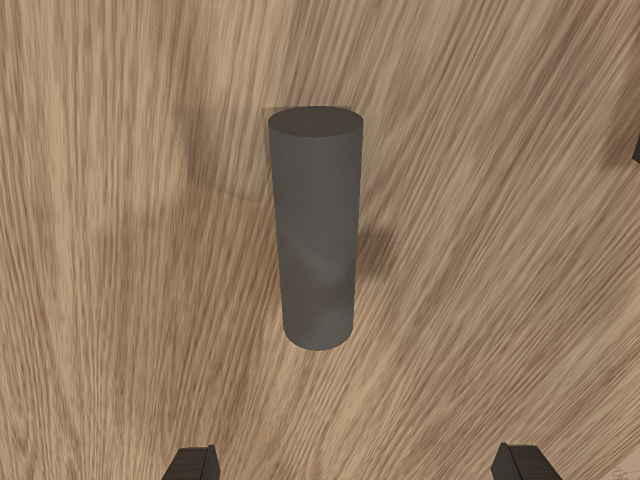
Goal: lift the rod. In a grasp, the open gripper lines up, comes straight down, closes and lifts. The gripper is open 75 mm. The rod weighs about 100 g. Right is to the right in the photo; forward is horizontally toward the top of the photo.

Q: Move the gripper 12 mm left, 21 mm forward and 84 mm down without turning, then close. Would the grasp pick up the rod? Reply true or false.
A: false

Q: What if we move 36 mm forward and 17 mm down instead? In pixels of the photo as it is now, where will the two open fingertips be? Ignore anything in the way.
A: (213, 314) and (504, 312)

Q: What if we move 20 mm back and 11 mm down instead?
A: (232, 458) and (468, 456)

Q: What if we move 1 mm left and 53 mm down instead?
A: (243, 318) and (444, 317)

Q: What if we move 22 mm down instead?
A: (231, 387) and (470, 385)

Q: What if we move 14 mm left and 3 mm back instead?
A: (167, 463) and (441, 460)

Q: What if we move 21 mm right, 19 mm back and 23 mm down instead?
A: (301, 420) and (520, 418)

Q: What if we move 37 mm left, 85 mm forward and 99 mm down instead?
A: (133, 50) and (346, 49)

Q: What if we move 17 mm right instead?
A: (280, 457) and (556, 454)
